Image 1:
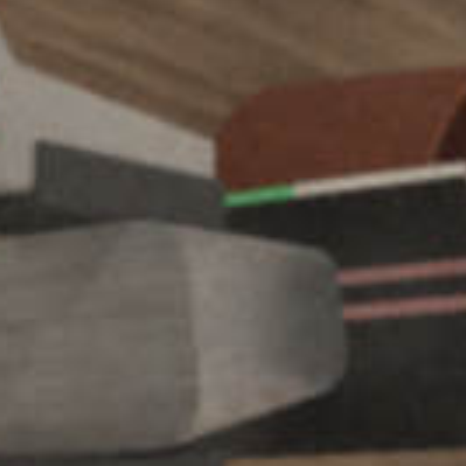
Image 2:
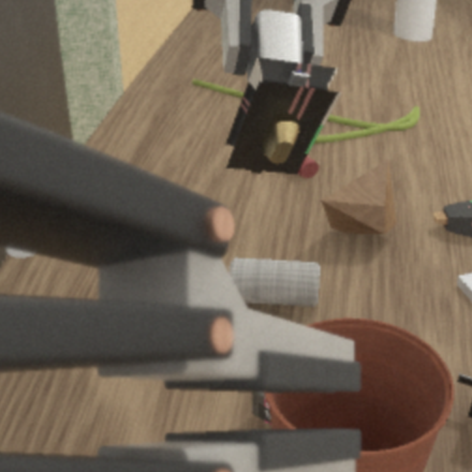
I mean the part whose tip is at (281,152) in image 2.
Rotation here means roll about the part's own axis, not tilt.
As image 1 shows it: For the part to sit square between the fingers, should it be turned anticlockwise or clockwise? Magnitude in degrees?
clockwise, 4.3 deg

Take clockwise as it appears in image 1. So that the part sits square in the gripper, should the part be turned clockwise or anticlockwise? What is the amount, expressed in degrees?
clockwise, 4.3 deg

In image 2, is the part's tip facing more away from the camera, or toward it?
toward

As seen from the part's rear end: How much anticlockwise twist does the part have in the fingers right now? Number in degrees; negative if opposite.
4.3

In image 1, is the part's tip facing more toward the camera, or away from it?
away
